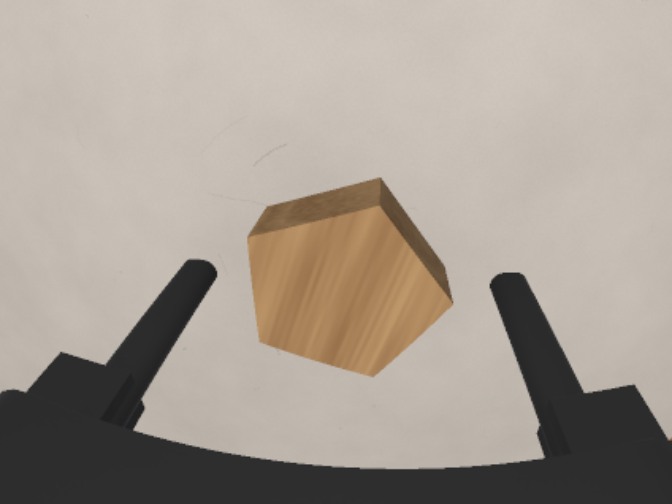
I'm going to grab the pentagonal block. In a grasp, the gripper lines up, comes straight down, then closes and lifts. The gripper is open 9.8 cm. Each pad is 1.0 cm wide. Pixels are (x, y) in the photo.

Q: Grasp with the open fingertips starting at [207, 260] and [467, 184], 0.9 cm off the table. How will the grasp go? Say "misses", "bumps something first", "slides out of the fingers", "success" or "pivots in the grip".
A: slides out of the fingers
